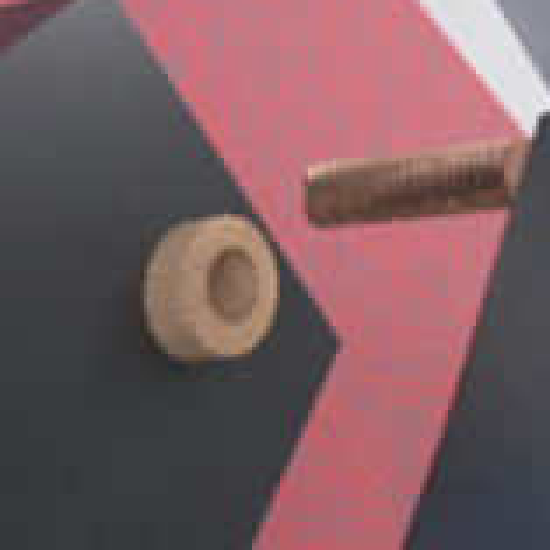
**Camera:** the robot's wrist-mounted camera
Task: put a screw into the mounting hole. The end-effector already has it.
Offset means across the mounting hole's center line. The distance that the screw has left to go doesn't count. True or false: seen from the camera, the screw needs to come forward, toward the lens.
True

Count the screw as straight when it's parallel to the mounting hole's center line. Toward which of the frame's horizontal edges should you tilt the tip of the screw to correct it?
Toward the bottom edge

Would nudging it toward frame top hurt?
Yes

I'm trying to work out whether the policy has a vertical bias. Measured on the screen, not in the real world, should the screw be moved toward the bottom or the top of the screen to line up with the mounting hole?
Bottom

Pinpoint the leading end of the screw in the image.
(319, 195)

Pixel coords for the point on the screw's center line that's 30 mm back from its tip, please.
(476, 178)

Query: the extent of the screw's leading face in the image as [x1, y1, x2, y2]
[298, 163, 338, 229]

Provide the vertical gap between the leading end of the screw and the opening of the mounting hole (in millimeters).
14 mm

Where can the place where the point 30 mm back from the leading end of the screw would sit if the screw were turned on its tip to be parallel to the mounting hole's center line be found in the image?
(477, 167)

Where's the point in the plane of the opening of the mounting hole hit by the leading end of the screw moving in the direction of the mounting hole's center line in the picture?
(250, 208)

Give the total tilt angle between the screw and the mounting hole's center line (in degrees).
4 deg
